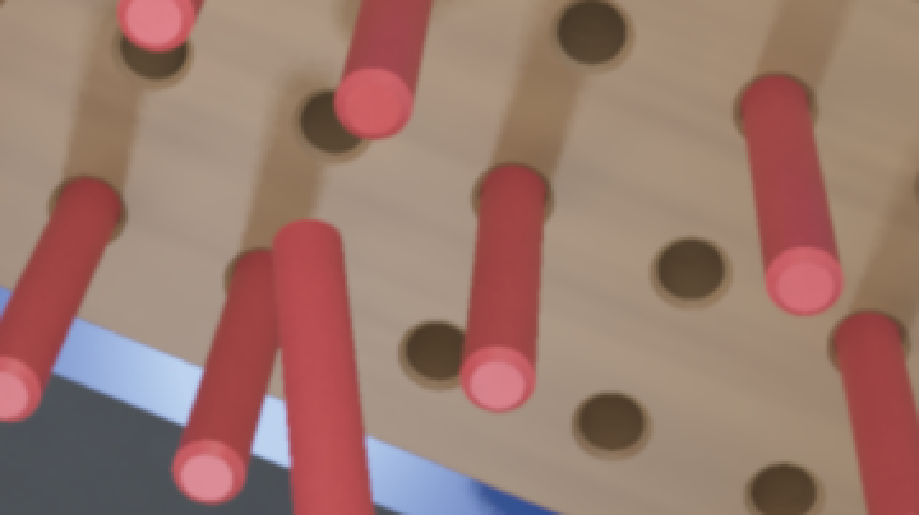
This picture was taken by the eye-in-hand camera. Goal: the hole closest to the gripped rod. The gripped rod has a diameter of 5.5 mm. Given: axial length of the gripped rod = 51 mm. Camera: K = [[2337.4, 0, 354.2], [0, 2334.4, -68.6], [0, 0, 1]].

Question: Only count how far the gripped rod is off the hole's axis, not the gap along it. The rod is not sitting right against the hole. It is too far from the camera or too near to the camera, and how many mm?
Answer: Too far from the camera, by 1.0 mm.
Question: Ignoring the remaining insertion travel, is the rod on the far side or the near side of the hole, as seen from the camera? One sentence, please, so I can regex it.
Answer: It is on the far side.
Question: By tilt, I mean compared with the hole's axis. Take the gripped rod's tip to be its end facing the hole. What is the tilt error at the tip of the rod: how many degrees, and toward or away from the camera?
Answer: 15.4° toward the camera
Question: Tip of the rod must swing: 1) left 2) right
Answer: 2
